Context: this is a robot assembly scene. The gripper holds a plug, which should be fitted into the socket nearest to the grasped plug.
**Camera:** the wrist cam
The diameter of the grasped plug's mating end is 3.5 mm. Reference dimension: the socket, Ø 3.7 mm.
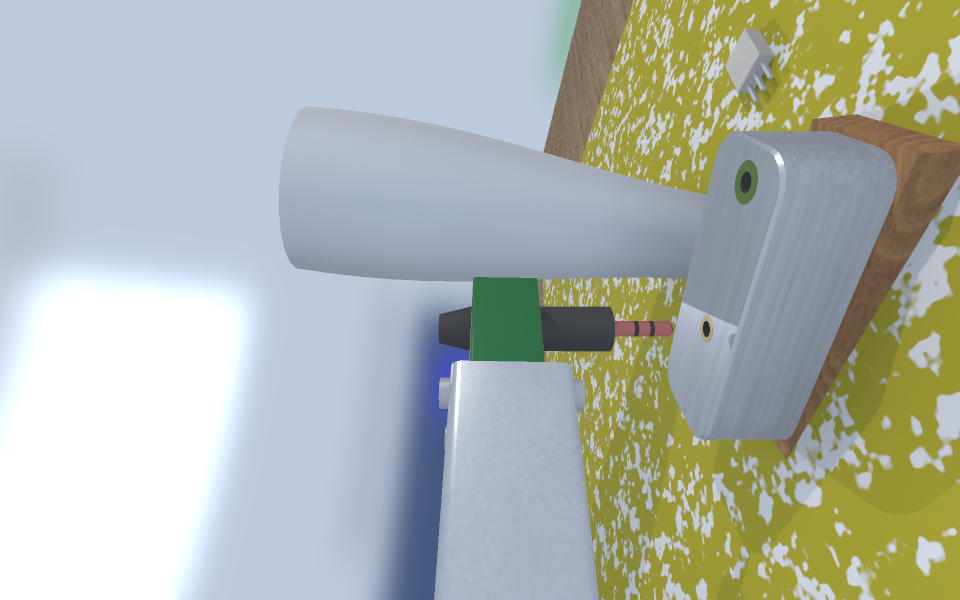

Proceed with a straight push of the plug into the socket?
Yes. It's lined up and straight, so push it straight in.
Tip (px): (670, 328)
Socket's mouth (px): (706, 329)
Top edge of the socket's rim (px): (706, 320)
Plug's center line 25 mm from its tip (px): (560, 328)
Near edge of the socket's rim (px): (710, 329)
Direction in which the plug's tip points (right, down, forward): [1.00, 0.00, 0.01]
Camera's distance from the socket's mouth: 12.4 cm
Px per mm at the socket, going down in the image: 4.4
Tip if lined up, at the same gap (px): (670, 329)
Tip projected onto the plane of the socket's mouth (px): (706, 328)
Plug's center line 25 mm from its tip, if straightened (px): (560, 328)
